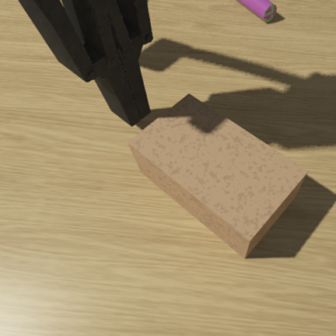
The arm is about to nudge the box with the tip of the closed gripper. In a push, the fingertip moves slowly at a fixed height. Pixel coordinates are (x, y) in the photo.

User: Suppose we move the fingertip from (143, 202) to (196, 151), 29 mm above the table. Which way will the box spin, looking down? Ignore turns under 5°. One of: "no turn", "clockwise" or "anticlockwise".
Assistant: clockwise
